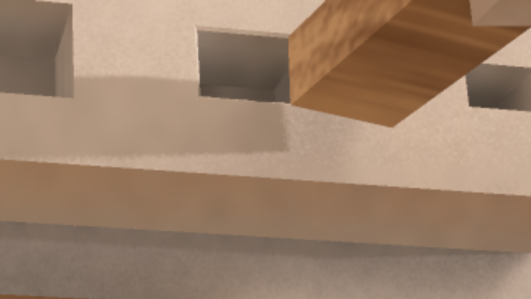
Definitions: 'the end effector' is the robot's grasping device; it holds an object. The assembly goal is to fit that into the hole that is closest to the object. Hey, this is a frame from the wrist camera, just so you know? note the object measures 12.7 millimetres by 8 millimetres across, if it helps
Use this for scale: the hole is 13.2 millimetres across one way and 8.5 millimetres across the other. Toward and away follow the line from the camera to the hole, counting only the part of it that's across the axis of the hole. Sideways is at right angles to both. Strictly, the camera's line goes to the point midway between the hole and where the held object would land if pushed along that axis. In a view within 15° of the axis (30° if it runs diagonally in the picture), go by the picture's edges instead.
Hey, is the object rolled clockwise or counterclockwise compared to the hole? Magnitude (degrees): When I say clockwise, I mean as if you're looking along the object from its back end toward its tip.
1 deg clockwise
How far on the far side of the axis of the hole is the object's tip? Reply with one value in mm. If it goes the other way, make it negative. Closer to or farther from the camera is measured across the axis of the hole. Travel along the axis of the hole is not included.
-0.9
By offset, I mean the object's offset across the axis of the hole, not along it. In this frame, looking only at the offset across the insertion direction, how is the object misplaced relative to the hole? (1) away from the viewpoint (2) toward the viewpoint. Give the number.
2
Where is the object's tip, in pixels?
(340, 82)
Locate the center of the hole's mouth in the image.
(255, 66)
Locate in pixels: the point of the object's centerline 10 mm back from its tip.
(399, 33)
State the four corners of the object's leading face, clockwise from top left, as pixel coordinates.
(288, 36), (388, 61), (392, 127), (290, 105)
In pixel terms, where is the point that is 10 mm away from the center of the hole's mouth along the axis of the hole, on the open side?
(288, 12)
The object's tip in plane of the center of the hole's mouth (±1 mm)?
No
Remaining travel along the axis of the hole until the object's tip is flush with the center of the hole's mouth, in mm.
6.6 mm
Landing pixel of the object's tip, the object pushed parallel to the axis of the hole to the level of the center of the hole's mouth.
(316, 114)
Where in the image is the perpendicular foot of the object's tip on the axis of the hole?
(276, 31)
